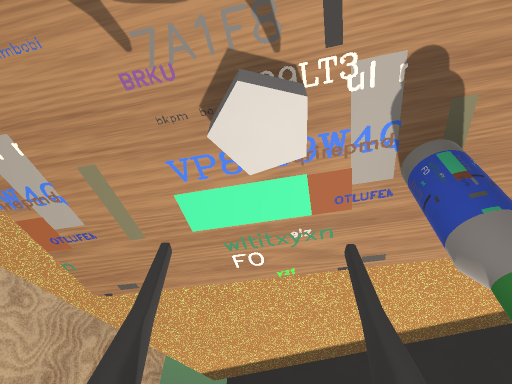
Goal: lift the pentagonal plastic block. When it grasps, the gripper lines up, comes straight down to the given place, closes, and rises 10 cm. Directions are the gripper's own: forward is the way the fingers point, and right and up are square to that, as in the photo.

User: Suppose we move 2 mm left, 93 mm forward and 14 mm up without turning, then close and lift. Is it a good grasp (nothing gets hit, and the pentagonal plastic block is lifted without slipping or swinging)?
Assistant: Yes

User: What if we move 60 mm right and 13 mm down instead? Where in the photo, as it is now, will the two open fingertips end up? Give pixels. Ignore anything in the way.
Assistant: (293, 264) and (459, 265)

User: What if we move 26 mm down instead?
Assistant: (180, 277) and (335, 278)
